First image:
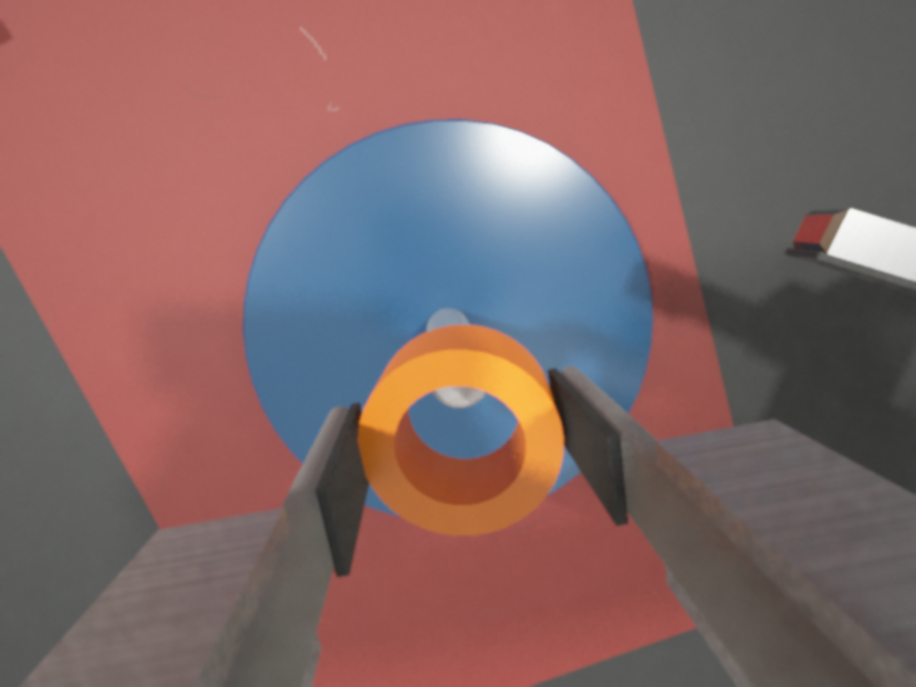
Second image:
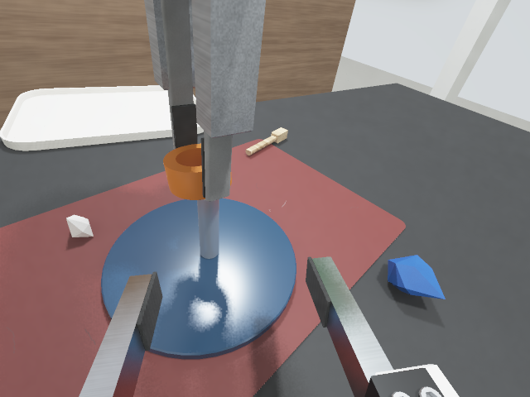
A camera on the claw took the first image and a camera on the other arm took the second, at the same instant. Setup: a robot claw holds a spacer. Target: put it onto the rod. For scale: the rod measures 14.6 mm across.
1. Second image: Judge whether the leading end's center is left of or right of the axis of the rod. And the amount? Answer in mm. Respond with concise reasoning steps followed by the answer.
Leading end at (201, 182), rod at (208, 192)
Gap along the axis ≈ 8.3 mm
Pushed straight on, it lands at (201, 193)
Its miss has a component of 6.4 px left
Scale that way ≈ 1.58 px/mm
Offset = 6.4 / 1.58 = 4.1 mm
Answer: left, 4.1 mm
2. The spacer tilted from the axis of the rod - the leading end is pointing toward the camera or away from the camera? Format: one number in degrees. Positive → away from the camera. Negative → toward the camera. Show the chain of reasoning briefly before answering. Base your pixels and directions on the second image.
If it were straight, the spacer would be seen about 53° from end-on
It's seen about 59° from end-on
Its tail end leans 59 - 53 = 6° away from the camera, so its leading end points toward the camera
Answer: -6
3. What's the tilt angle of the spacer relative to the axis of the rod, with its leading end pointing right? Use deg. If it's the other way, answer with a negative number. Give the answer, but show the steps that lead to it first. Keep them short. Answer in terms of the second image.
Leading end at (201, 182)
10 mm back along its center line: (199, 168)
If it were straight, that would be at (200, 169)
The difference has a component of 1.5 px left
At about 1.7 px/mm, that's 1.5 / 1.7 = 0.9 mm
Its tail end leans asin(0.9 / 10) = 5° that way, so its leading end points right
Answer: 5
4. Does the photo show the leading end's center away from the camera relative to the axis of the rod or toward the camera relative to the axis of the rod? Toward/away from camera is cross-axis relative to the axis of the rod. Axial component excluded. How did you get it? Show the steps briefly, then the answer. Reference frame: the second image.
The second image: leading end at (201, 182), rod at (208, 192)
The first image: leading end at (463, 408), rod at (460, 379)
Let g be the gap along the axis, d the offset away from the second image's camera, and s the offset to the right in the second image
s ≈ -4.1 mm
In the second image it looks 5.8 mm out along the axis: 0.78 g + 0.62 d + 0.01 s = 5.8
In the first image it looks -0.8 mm across the axis (right is positive): -0.89 d + 0.46 s = -0.8
Solving: g = 8.5 mm, d = -1.2 mm
Answer: toward
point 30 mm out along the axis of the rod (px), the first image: (472, 428)
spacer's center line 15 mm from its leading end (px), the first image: (460, 440)
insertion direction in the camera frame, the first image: [-0.07, -0.22, 0.97]
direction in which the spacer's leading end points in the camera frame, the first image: [0.05, -0.28, 0.96]
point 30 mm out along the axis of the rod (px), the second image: (207, 151)
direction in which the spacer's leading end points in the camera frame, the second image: [-0.01, 0.82, 0.57]
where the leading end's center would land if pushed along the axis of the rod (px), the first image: (461, 396)
